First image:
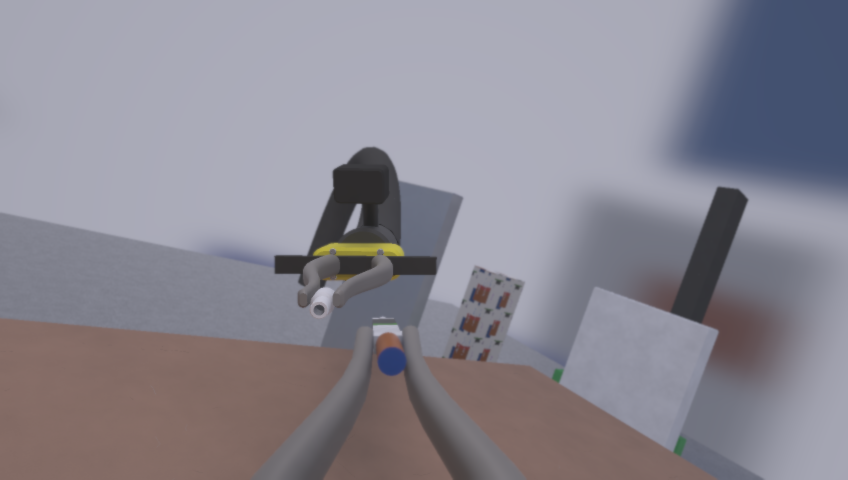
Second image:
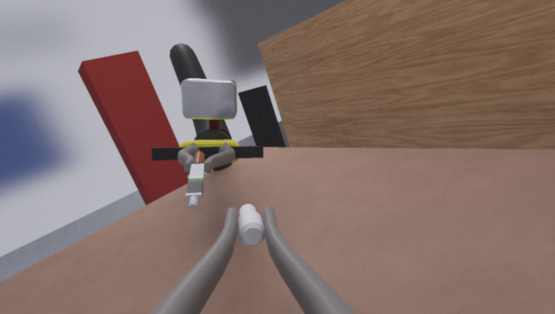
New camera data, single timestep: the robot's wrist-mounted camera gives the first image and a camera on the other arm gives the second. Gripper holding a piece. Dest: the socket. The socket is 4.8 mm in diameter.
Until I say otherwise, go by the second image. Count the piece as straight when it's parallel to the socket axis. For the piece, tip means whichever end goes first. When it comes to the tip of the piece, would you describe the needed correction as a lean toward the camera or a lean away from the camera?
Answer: Toward
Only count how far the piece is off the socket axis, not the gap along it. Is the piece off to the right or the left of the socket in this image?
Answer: The left
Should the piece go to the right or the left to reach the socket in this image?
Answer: The right
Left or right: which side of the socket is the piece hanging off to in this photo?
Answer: left
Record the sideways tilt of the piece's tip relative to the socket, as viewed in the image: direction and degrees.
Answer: Right, 2°
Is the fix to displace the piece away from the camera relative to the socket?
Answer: No
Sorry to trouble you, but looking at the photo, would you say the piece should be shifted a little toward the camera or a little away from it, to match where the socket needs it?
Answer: toward
